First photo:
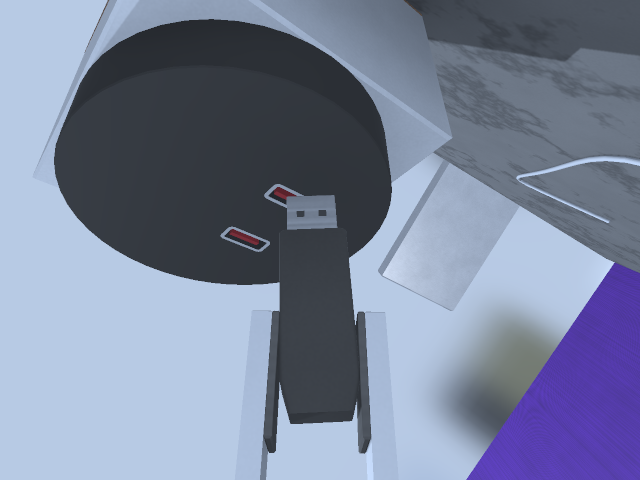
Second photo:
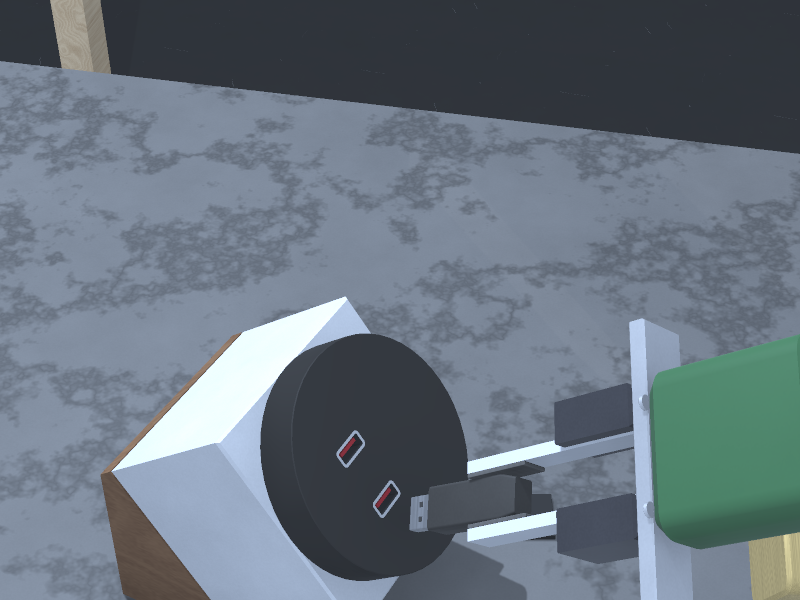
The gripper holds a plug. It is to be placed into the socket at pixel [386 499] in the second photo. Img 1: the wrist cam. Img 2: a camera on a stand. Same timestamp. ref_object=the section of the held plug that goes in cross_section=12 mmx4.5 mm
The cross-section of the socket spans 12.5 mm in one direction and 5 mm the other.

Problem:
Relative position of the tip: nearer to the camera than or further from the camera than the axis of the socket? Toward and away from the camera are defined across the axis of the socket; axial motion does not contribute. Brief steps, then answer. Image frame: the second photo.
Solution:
The second photo: tip at (414, 514), socket at (386, 499)
The first photo: tip at (310, 200), socket at (291, 200)
Let g be the gap along the axis, d the offset away from the second photo's camera, and s the offset downward in the second photo
s ≈ 7.5 mm
In the second photo it looks 8.6 mm out along the axis: 0.71 g + 0.71 d - 0.01 s = 8.6
In the first photo it looks 0.0 mm out along the axis: 0.77 g - 0.59 d - 0.24 s = 0.0
Solving: g = 6.6 mm, d = 5.6 mm
Final answer: Further
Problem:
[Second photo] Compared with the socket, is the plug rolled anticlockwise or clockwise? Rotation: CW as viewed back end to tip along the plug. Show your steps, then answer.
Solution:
Across its tip, its midline runs from (413, 531) to (415, 498)
Matched to the socket, that would run from (406, 525) to (422, 503)
So it's rolled about 38° anticlockwise
Final answer: Anticlockwise
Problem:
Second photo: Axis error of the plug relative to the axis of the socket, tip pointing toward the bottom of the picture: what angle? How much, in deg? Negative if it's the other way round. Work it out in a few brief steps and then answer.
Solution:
Tip at (414, 514)
50 mm back along its center line: (516, 497)
If it were straight, that would be at (518, 494)
The difference has a component of 3.0 px toward the bottom of the picture
At about 3.0 px/mm, that's 3.0 / 3.0 = 1.0 mm
Its back end leans asin(1.0 / 50) = 1° that way, so its tip points toward the top of the picture
Final answer: -1
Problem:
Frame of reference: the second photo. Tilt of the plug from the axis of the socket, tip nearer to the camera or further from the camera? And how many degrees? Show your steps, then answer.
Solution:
If it were straight, the plug would be seen about 46° from end-on
It's seen about 44° from end-on
Its back end leans 46 - 44 = 2° nearer to the camera, so its tip points further from the camera
Final answer: 2° further
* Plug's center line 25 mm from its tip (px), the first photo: (315, 288)
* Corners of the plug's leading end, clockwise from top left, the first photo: (286, 195), (334, 194), (334, 205), (287, 206)
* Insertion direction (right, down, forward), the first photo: [-0.02, -0.82, 0.57]
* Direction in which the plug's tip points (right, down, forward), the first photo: [-0.05, -0.83, 0.55]
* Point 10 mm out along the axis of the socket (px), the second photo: (406, 495)
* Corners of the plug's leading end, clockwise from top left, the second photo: (410, 497), (419, 499), (418, 532), (408, 530)
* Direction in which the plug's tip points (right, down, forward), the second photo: [-0.68, 0.21, 0.71]
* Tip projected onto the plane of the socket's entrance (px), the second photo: (401, 517)
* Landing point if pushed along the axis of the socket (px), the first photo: (310, 181)
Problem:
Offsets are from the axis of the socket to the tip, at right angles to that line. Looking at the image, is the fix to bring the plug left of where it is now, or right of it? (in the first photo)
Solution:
The fix is to bring it left.
